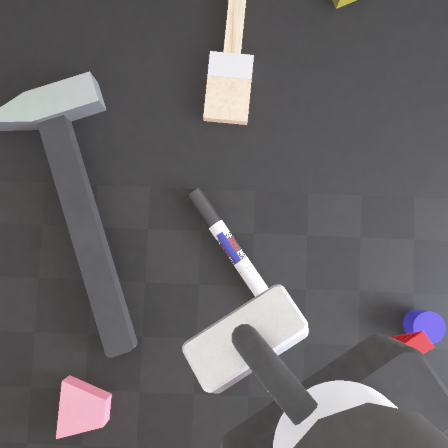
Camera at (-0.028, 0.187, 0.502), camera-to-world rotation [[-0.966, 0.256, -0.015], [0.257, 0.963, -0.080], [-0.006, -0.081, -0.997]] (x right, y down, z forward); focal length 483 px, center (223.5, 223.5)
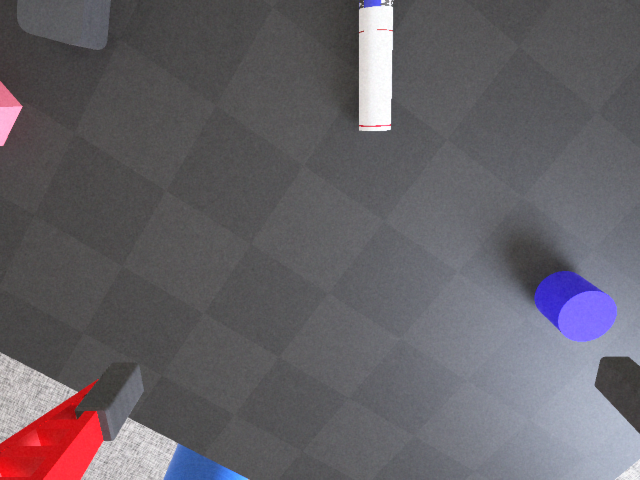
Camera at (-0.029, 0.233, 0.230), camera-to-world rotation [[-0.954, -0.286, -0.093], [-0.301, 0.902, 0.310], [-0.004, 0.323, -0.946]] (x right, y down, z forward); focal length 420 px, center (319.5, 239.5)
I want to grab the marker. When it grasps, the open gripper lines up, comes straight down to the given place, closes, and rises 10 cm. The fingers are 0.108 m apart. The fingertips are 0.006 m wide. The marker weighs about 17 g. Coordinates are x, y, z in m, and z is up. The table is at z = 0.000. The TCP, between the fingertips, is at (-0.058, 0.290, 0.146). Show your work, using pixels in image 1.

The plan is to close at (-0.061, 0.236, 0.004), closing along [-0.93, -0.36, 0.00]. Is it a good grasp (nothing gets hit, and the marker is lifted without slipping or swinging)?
Open fingertips: (228, 332) and (313, 269)
Their height above the table: 0.004 m
Way in: clear.
The fingers overlap it by 0.012 m from their tips.
Width at the pads: 0.015 m
Once gripped, the pads press on it head-on.
Weight: about 17 g
Center of mass: (231, 248), 0.067 m horizontally from the middle of where it's gripped
The pads can hold that.
Answer: Yes.
